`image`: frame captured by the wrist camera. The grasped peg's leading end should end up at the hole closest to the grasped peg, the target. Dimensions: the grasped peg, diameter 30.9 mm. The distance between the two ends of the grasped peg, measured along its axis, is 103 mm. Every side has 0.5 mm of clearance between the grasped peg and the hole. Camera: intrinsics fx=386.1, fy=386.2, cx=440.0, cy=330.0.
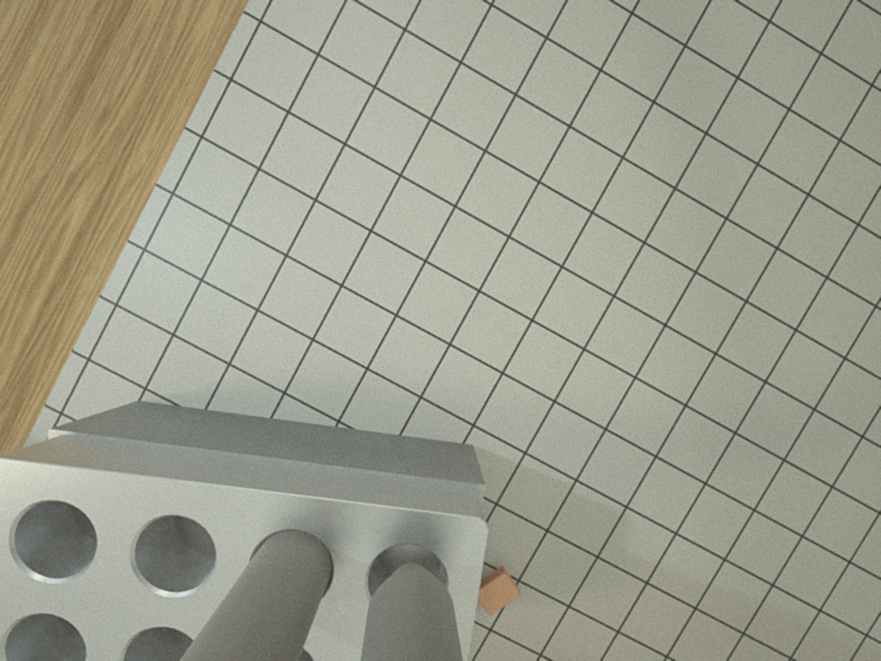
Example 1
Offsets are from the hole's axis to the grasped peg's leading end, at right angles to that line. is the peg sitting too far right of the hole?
yes

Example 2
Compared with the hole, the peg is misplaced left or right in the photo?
Right

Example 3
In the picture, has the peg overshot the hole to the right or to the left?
It has overshot to the right.

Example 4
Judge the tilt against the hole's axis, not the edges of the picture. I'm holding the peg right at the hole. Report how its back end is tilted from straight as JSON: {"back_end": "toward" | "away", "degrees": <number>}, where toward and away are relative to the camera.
{"back_end": "toward", "degrees": 4}

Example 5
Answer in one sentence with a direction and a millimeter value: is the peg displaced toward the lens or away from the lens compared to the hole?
It is displaced 1.6 mm toward the lens.

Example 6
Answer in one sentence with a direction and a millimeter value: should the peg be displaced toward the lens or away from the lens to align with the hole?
It should be displaced 1.6 mm away from the lens.

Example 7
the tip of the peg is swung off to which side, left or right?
left

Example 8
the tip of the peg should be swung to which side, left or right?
right
